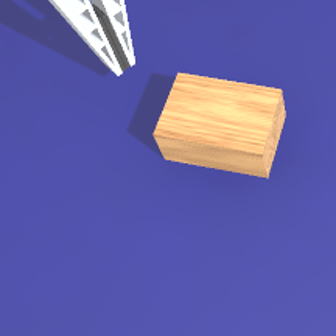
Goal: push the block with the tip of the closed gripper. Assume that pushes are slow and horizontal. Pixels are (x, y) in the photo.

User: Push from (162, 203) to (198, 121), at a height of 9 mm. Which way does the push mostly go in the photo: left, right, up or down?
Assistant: up

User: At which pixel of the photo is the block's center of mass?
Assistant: (222, 124)

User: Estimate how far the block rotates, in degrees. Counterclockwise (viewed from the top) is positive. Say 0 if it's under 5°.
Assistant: -41
